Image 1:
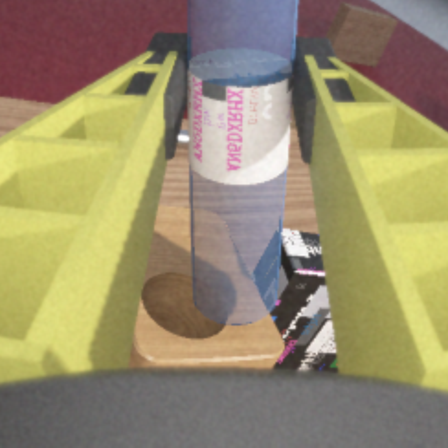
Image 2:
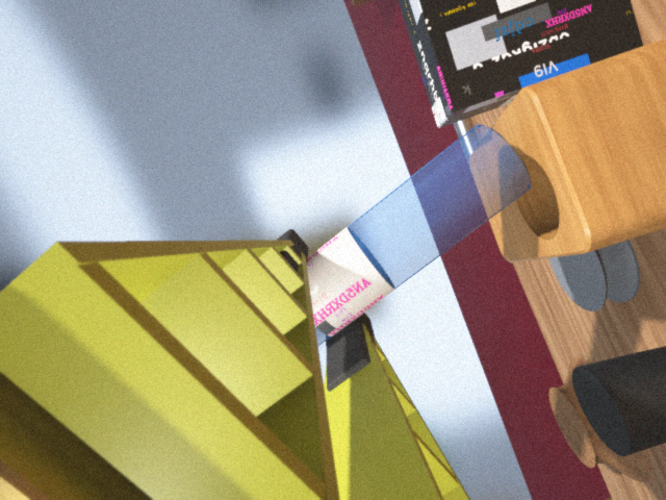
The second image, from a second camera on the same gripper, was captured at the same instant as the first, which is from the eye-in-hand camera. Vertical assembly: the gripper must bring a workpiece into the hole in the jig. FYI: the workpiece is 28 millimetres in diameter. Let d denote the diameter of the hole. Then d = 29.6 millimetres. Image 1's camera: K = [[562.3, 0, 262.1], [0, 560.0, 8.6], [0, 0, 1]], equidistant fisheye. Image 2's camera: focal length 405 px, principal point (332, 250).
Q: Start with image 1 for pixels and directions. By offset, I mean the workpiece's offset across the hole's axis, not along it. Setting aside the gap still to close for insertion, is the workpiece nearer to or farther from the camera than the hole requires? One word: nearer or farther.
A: farther

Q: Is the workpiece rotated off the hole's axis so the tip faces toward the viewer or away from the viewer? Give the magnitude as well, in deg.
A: away, 6 degrees

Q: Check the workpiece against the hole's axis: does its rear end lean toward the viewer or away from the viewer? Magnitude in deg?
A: toward, 6 degrees

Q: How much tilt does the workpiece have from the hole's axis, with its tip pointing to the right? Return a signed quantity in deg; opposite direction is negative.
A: +19

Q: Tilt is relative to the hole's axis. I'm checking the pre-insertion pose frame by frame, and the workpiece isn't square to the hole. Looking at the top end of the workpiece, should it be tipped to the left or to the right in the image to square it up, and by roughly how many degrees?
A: To the right, about 19°

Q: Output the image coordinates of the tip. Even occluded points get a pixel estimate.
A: (234, 297)

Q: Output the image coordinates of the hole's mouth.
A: (185, 304)

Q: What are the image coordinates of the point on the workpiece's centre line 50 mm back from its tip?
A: (237, 175)

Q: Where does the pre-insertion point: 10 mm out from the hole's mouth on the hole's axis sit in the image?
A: (195, 285)

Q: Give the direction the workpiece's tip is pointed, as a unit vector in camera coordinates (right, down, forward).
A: [-0.04, 0.96, 0.27]

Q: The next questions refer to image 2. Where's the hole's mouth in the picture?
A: (533, 197)

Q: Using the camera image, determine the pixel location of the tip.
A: (503, 156)

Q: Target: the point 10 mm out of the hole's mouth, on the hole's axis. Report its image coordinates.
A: (504, 207)

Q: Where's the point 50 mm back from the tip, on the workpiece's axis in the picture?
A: (385, 247)

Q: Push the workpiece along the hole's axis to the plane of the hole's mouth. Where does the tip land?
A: (516, 151)

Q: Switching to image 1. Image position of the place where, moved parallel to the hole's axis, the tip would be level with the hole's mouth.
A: (230, 305)
